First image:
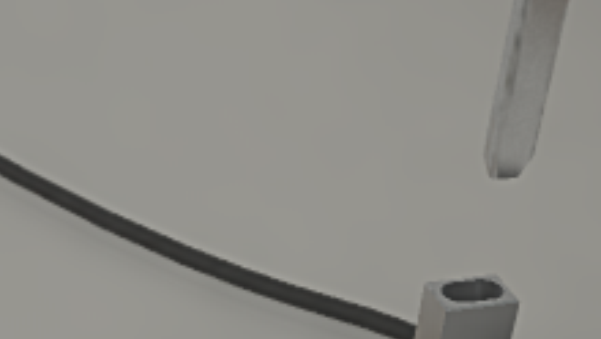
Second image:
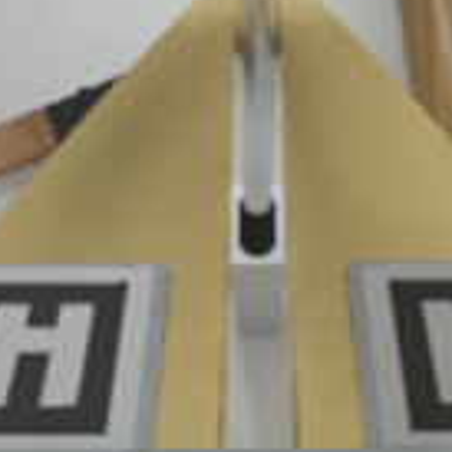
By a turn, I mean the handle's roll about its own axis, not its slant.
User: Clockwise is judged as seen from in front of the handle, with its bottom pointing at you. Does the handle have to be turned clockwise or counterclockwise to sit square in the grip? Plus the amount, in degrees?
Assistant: 0 degrees
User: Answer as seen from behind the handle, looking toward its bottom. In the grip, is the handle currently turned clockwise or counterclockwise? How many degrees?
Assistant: 0 degrees
